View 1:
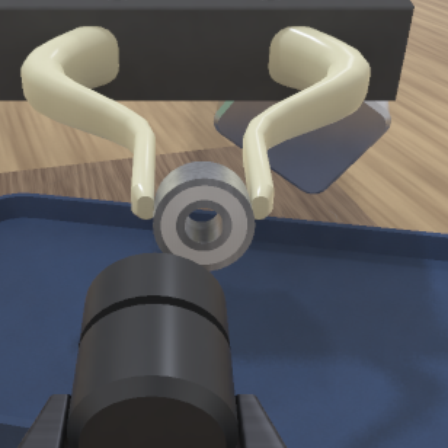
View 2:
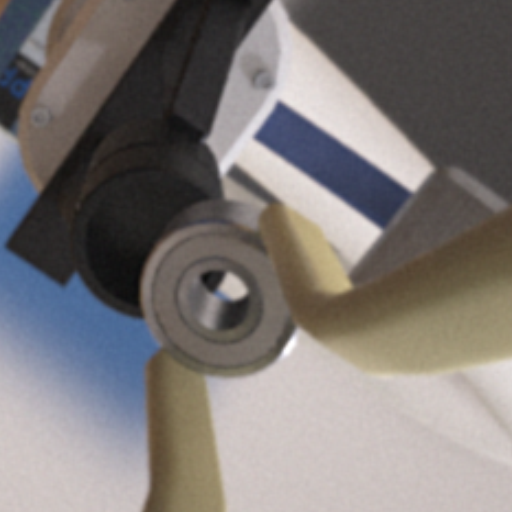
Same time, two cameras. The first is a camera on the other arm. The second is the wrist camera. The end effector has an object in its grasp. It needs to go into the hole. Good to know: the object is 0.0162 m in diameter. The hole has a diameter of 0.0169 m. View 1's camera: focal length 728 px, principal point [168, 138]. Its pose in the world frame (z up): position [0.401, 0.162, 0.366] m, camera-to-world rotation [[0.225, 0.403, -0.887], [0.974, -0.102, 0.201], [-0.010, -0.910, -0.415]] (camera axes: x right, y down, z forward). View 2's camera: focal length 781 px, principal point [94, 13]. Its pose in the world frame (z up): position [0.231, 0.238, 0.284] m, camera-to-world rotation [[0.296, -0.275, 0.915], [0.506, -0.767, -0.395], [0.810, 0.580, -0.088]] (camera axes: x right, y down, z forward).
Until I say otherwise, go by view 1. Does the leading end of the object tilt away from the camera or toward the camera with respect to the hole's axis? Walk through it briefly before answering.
Leading end at [204, 225]
10 mm back along its center line: [201, 201]
If it were straight, that would be at [201, 190]
The difference has a component of 9.8 px away from the camera
At about 4.83 px/mm, that's 9.8 / 4.83 = 2.0 mm
Its tail end leans asin(2.0 / 10) = 12° that way, so its leading end points toward the camera
So: toward

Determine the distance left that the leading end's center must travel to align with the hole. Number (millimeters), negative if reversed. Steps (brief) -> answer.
Leading end at [204, 225], hole at [155, 306]
Gap along the axis ≈ 12.4 mm
Pushed straight in, it lands at [207, 277]
Its miss has a component of 52.6 px right
Scale that way ≈ 6.86 px/mm
Offset = 52.6 / 6.86 = 7.7 mm
So: 7.7

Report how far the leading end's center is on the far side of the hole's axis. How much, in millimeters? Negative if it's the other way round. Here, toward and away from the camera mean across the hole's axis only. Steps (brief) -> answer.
View 1: leading end at [204, 225], hole at [155, 306]
View 2: leading end at [226, 272], hole at [150, 246]
Let g be the gap along the axis, d the offset away from view 1's camera, and s the offset to the right in view 1
s ≈ 7.7 mm
In view 1 it looks 12.6 mm out along the axis: 0.68 g - 0.73 d + 0.04 s = 12.6
In view 2 it looks 8.6 mm across the axis (right is positive): -0.84 d + 0.53 s = 8.6
Solving: g = 12.3 mm, d = -5.4 mm
So: -5.4
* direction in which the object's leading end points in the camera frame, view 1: [0.00, 0.31, -0.95]
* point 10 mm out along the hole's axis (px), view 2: [147, 285]
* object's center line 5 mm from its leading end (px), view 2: [222, 288]
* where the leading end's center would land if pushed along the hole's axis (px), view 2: [220, 225]

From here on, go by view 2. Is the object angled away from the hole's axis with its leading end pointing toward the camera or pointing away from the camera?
away
